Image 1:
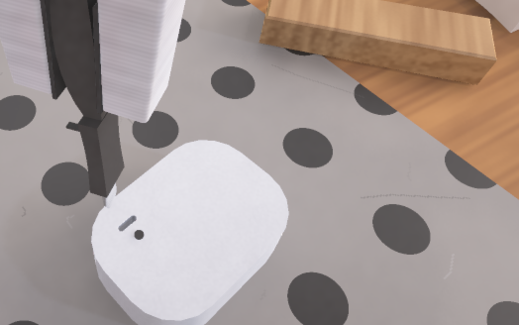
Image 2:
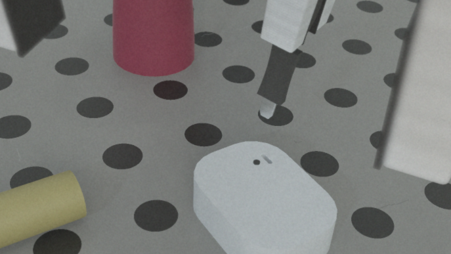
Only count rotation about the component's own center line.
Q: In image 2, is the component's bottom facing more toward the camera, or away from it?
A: away
